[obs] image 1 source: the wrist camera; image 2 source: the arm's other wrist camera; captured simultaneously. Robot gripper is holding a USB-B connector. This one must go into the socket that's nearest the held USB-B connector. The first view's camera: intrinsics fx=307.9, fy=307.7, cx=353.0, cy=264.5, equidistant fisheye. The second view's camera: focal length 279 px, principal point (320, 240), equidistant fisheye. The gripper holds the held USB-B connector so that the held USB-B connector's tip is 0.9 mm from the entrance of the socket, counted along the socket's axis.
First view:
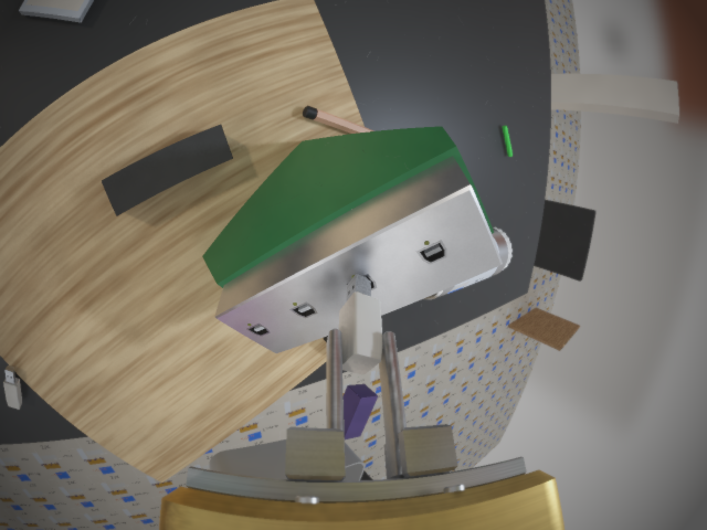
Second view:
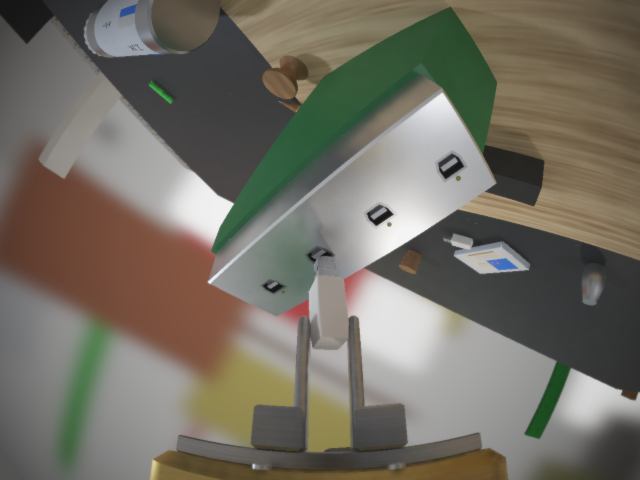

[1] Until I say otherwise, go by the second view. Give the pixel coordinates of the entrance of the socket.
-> (318, 255)
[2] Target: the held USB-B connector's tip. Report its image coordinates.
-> (324, 261)
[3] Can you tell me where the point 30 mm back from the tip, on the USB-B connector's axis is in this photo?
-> (328, 325)
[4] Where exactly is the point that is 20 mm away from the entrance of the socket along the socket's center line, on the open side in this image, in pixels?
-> (318, 295)
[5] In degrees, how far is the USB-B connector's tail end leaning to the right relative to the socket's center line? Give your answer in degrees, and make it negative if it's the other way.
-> 2
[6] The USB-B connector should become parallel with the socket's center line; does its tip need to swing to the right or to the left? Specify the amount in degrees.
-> right, 2 degrees
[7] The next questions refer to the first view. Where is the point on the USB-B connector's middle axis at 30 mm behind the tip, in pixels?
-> (359, 346)
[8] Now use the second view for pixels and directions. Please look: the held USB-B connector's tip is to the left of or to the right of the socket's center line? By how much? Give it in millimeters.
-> right, 2.2 mm
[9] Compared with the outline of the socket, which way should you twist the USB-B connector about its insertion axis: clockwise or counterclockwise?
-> Twist it clockwise.
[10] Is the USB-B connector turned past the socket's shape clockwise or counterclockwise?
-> counterclockwise
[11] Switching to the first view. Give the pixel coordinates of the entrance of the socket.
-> (363, 285)
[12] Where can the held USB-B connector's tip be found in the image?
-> (359, 282)
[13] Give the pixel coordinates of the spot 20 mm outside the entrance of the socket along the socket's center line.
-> (365, 326)
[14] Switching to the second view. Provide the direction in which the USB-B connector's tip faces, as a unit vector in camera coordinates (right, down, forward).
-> [-0.05, -0.74, 0.67]
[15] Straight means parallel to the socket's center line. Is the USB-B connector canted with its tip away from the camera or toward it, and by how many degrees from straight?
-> Tip toward the camera, 3°
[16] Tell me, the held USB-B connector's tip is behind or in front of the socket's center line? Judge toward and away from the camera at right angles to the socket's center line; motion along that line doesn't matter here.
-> behind
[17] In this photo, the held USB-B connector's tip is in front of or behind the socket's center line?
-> behind
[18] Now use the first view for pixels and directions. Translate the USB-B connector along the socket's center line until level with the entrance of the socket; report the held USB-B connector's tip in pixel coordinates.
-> (359, 280)
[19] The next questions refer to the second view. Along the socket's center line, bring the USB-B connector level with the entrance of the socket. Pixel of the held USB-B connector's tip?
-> (323, 259)
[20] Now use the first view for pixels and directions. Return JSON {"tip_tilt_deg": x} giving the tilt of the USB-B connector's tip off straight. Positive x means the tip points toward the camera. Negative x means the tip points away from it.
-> {"tip_tilt_deg": -3}
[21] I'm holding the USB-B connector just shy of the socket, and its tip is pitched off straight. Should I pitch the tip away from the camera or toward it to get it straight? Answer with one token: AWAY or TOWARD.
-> TOWARD
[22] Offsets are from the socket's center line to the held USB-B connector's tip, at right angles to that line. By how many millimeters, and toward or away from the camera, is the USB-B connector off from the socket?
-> 3.1 mm toward the camera.
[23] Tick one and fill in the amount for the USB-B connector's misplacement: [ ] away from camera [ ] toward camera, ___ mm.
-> Toward camera, 3.1 mm
